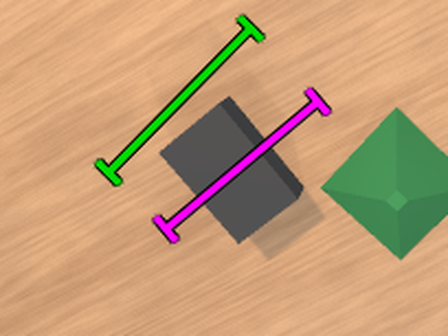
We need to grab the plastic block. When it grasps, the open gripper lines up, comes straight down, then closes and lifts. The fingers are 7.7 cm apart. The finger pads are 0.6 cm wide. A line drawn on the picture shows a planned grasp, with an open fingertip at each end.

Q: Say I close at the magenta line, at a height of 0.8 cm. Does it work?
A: Yes.
